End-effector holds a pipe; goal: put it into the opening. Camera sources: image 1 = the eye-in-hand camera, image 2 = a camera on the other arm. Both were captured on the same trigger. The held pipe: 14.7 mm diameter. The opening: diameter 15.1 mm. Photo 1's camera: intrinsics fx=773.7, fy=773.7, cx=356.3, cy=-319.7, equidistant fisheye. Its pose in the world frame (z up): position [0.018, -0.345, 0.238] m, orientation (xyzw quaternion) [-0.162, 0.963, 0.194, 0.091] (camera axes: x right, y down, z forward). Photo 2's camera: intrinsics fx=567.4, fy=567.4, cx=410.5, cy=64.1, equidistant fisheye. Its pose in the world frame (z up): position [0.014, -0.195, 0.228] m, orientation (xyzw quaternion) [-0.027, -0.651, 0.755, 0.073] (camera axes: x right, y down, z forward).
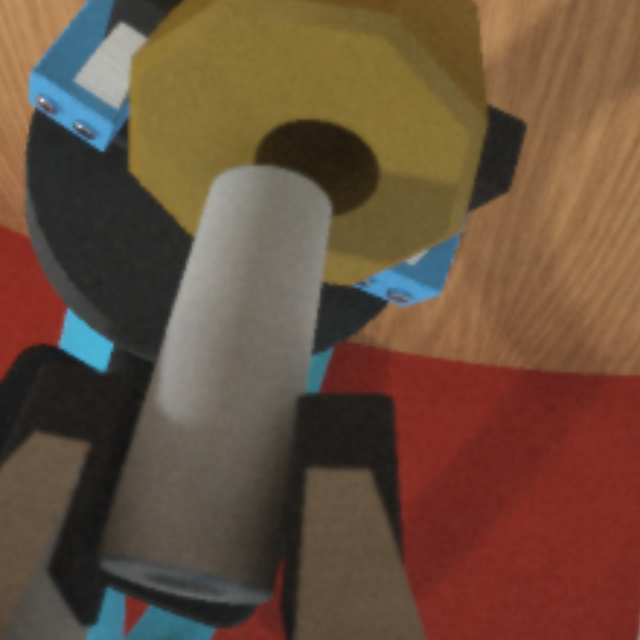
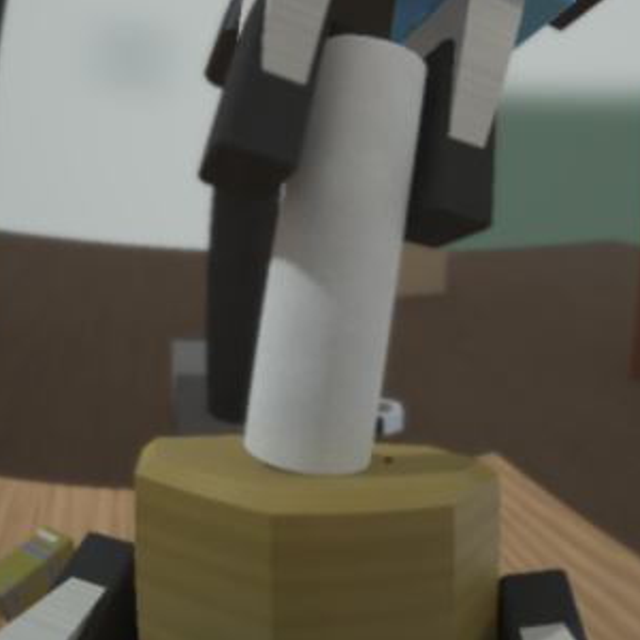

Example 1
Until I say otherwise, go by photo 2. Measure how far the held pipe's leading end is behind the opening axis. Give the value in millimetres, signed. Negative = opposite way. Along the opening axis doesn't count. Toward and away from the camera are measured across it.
-6.5
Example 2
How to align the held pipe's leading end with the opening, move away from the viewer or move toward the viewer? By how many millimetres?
away, 6.5 mm
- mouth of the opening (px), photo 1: (316, 169)
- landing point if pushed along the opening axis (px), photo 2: (306, 465)
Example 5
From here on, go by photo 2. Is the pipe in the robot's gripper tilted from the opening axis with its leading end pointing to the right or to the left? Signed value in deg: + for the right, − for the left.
-6
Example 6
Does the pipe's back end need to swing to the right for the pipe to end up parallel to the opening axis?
no
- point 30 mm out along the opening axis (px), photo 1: (262, 347)
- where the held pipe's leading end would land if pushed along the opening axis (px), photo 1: (273, 196)
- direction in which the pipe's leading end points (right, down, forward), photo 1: [0.07, -0.20, 0.98]
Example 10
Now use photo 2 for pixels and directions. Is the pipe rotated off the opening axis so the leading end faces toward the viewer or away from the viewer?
away
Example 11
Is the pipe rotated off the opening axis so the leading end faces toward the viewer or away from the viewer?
away
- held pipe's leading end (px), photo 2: (307, 451)
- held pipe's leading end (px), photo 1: (270, 204)
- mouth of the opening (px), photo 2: (334, 458)
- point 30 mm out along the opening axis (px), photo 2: (340, 240)
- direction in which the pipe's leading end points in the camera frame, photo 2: [-0.14, 0.93, -0.35]
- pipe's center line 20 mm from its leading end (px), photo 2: (330, 292)
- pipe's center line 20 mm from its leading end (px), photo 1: (240, 337)
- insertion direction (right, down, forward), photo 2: [0.00, 0.86, -0.51]
